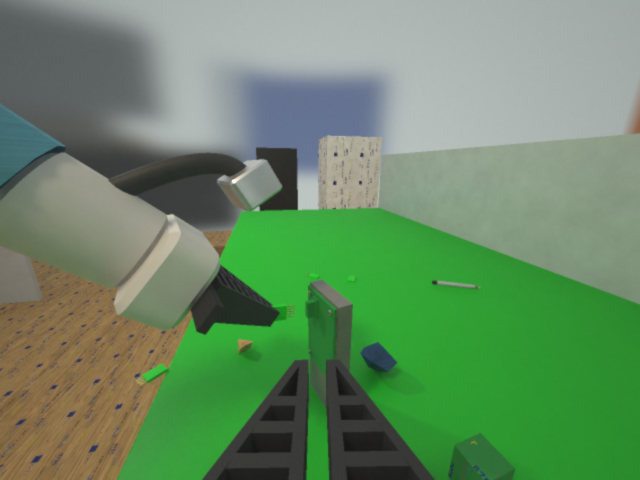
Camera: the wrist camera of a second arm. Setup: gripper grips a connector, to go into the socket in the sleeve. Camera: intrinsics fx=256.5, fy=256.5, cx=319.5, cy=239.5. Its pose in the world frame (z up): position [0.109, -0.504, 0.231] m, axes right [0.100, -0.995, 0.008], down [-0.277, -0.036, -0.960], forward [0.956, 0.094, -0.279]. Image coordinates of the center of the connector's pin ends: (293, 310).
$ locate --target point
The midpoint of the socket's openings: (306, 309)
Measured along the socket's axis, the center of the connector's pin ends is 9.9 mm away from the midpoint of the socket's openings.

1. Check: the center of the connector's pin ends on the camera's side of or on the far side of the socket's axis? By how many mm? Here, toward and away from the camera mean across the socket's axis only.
Unclear from this view: probably between 2 mm to the camera's side and 9 mm to the far side. A closer look or another angle would help.

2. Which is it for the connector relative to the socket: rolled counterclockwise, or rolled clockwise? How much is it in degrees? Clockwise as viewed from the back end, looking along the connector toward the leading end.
Can't tell exactly from this view: probably between 18° clockwise and 20° counterclockwise. A closer look or another angle would help.

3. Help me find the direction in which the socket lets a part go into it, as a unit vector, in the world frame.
[0.55, -0.83, 0.00]

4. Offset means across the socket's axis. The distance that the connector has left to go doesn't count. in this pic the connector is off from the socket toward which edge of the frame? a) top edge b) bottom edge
a

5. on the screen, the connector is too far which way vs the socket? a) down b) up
b

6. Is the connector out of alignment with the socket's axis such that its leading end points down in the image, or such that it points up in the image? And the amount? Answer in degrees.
7° down

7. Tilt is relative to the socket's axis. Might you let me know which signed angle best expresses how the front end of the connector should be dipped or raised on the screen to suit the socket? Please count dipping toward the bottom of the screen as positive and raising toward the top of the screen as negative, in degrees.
-7°

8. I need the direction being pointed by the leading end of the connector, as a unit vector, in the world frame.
[0.47, -0.88, -0.09]
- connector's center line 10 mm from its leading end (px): (283, 312)
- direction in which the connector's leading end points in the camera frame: [0.92, -0.01, 0.39]
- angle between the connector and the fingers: 38°
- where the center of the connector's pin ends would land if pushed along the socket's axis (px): (303, 308)
